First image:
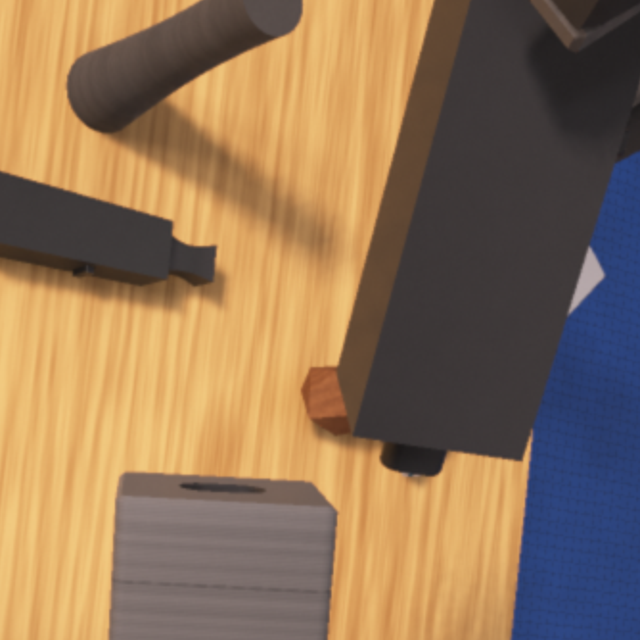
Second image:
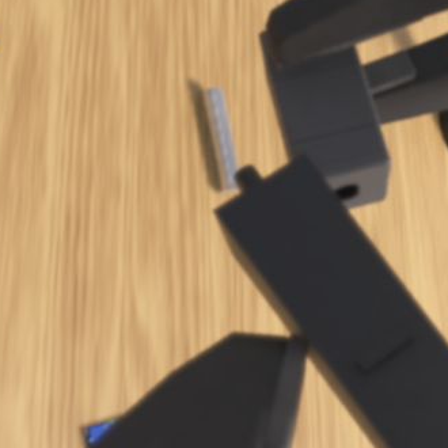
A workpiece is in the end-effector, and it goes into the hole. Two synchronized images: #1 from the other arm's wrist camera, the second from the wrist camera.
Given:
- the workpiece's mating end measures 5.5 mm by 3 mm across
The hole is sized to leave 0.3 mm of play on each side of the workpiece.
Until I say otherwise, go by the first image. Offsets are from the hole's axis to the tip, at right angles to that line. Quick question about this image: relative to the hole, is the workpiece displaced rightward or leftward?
It's displaced rightward.

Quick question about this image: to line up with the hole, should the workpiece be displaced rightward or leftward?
It should be displaced leftward.

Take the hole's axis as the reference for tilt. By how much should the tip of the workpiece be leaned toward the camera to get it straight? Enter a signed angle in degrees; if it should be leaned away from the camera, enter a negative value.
19°

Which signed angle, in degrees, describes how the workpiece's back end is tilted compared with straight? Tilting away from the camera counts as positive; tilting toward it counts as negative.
-19°

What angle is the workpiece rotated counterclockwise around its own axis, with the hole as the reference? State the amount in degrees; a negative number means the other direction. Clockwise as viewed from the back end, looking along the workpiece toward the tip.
0

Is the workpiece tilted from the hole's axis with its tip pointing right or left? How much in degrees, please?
8° left

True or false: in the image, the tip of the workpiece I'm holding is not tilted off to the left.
False

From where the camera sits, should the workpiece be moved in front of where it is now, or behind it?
in front

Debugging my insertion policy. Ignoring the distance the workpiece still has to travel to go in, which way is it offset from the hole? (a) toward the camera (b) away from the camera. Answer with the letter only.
b

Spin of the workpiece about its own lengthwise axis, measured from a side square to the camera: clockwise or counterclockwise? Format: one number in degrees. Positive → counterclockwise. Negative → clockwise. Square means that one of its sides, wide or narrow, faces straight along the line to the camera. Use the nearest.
16
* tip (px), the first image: (409, 466)
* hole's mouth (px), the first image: (222, 488)
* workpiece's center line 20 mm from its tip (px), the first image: (472, 245)
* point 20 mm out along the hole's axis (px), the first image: (239, 218)
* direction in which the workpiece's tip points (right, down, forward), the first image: [-0.16, 0.86, 0.49]
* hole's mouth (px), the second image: (345, 193)
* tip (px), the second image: (245, 176)
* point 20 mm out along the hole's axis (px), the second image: (382, 322)
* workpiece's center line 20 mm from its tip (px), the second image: (335, 297)
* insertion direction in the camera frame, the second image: [-0.27, -0.91, 0.31]
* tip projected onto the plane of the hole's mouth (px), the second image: (243, 171)
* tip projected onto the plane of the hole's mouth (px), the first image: (409, 475)

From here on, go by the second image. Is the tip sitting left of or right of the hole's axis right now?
left
